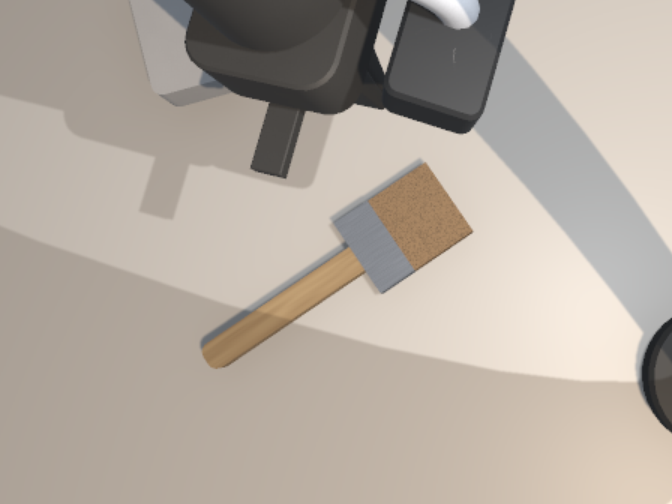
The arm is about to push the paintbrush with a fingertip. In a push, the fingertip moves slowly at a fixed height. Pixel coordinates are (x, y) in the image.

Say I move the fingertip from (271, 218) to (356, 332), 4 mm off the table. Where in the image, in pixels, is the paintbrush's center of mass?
(359, 258)

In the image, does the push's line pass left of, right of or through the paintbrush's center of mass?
Left of it

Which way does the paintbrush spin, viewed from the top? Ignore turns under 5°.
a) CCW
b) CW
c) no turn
a
